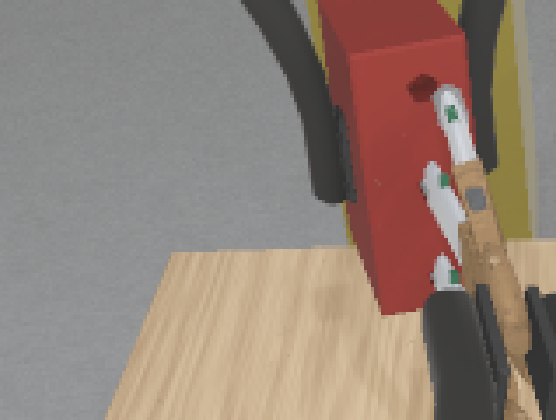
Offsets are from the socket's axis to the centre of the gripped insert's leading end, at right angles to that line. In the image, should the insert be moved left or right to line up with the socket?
Left
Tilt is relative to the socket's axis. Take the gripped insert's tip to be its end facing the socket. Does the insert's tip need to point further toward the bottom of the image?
Yes
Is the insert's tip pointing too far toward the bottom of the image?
No
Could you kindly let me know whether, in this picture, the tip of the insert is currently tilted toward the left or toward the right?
The tip is tilted toward the right.
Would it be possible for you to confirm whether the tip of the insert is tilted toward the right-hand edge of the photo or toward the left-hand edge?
It is tilted toward the right-hand edge.
